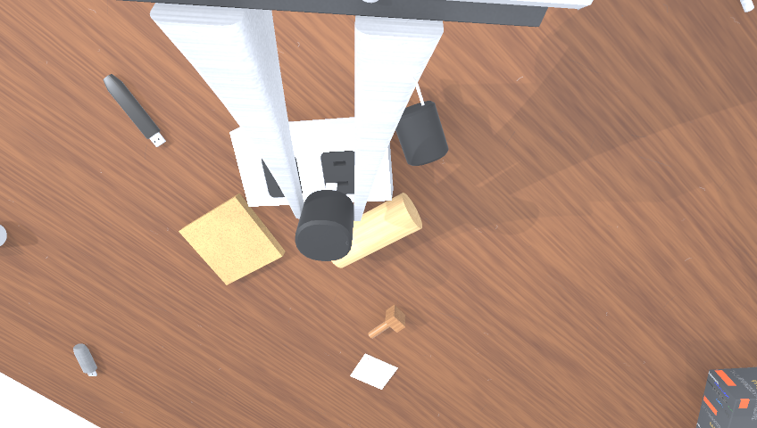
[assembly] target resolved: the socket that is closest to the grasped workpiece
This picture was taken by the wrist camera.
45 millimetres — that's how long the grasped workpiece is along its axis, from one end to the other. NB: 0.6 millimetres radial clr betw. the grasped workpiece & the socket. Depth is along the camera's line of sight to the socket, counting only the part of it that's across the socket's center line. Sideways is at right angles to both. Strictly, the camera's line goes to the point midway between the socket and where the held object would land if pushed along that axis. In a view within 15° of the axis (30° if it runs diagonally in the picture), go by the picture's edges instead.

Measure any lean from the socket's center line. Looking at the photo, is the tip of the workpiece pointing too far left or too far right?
It's pointing too far left.
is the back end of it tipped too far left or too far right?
right
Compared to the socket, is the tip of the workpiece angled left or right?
Left.
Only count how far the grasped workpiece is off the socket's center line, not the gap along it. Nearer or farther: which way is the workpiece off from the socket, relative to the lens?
Farther
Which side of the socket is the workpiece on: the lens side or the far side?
the far side
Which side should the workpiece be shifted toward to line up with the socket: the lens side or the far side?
the lens side
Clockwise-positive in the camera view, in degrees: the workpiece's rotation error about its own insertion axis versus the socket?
9°
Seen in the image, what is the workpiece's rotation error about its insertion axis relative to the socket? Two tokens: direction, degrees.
clockwise 9
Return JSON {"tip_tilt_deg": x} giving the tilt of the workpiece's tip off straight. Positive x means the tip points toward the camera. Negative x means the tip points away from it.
{"tip_tilt_deg": 5}
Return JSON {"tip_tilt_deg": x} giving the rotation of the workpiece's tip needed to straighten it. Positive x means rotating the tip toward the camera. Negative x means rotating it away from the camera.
{"tip_tilt_deg": -5}
